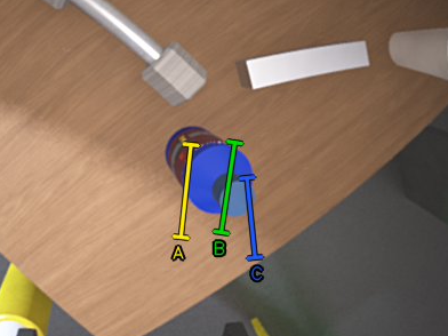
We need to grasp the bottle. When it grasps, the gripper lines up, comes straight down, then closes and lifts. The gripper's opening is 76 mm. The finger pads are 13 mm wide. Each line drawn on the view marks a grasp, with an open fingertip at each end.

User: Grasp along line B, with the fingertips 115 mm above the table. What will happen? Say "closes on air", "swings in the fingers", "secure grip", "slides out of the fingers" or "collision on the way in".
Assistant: secure grip
